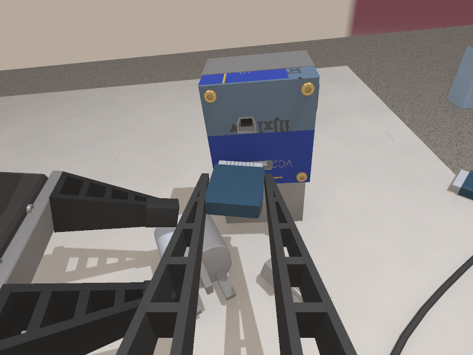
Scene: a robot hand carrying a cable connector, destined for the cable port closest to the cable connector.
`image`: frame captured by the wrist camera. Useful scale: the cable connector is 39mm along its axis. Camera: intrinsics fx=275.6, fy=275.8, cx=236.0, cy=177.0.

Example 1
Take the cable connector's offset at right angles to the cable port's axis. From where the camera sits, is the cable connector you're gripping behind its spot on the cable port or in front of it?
In front
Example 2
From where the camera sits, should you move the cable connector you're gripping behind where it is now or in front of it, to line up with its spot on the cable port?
Behind
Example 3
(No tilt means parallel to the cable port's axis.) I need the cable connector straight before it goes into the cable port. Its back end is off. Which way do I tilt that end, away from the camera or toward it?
Away from the camera.
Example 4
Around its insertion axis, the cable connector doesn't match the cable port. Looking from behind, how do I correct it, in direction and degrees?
Counter-clockwise by 5°
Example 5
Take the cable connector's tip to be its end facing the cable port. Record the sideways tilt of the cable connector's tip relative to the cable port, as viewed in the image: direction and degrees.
Right, 4°
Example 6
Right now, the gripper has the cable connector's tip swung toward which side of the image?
Right
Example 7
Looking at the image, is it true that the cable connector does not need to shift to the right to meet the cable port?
No
